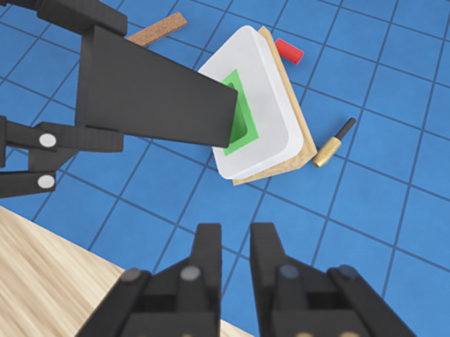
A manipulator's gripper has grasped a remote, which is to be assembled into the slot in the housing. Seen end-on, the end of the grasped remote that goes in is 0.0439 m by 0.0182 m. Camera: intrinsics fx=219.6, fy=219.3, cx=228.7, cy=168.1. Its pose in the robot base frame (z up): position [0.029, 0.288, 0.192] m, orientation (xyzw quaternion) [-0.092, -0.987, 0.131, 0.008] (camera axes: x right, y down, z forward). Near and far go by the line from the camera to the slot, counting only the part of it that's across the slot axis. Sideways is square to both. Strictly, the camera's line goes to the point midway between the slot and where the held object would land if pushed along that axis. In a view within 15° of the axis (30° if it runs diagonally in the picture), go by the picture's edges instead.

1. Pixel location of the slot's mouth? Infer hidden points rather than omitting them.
x=230, y=113
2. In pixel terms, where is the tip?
x=224, y=119
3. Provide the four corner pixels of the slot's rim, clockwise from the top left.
x=214, y=95, x=232, y=80, x=248, y=133, x=228, y=145
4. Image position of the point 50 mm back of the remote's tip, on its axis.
x=168, y=103
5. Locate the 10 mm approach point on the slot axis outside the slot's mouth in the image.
x=221, y=110
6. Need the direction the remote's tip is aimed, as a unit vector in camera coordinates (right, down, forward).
[0.66, 0.02, 0.75]
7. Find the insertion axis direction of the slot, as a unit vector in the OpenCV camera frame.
[0.66, 0.02, 0.75]
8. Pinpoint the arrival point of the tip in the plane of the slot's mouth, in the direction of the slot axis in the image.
x=230, y=120
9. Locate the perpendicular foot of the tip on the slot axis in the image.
x=225, y=111
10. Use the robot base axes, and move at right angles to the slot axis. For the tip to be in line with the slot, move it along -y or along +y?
-y
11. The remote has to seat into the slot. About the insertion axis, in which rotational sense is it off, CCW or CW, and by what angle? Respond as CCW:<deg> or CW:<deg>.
CW:33
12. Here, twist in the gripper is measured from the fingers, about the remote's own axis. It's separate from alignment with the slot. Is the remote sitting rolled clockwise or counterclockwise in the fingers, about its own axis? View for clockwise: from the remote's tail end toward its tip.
clockwise
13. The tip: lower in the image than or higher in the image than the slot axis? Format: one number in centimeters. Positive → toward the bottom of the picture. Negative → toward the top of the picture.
+0.6
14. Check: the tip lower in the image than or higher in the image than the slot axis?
lower
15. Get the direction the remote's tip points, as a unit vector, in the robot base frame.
[-0.67, -0.05, -0.74]
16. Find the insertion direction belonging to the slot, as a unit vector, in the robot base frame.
[-0.67, -0.05, -0.74]
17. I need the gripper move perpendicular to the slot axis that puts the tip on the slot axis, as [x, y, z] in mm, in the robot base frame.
[-1.3, -5.6, 1.6]
